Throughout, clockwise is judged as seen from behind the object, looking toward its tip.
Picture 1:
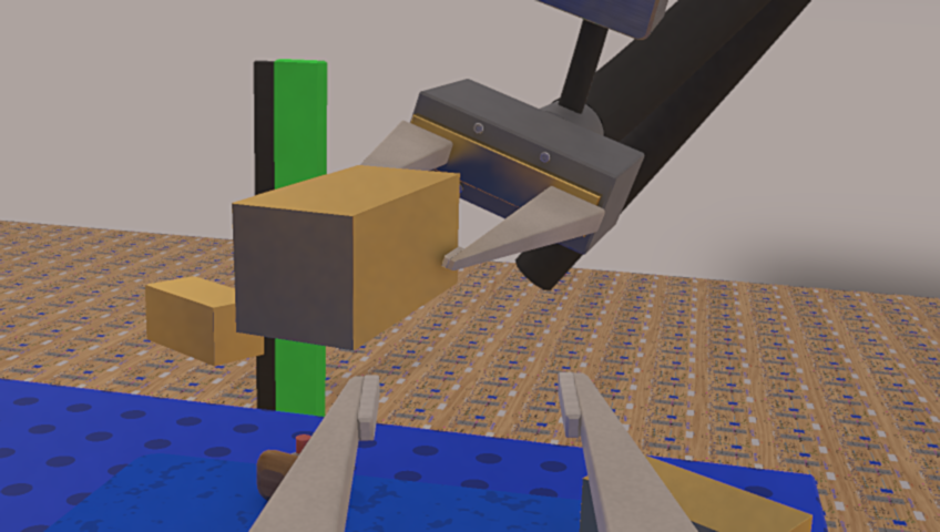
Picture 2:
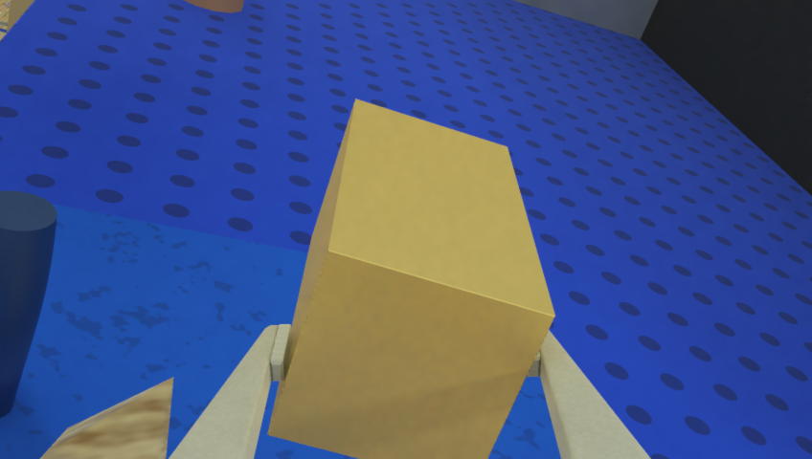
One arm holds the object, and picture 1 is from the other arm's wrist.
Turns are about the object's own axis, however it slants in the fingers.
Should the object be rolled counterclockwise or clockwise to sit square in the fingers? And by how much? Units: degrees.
Counterclockwise, 19°
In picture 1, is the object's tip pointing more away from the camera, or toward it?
Toward
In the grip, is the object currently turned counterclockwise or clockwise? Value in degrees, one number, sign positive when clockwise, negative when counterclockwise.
19
